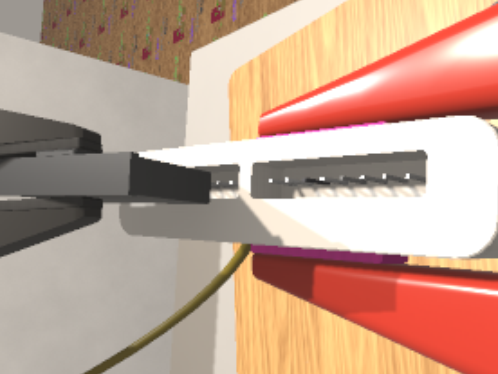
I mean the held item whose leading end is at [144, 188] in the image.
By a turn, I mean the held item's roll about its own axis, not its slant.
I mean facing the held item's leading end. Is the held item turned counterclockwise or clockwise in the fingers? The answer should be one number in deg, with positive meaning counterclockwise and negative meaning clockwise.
4

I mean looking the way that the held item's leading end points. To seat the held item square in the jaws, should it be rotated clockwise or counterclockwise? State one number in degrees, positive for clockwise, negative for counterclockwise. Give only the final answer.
-4
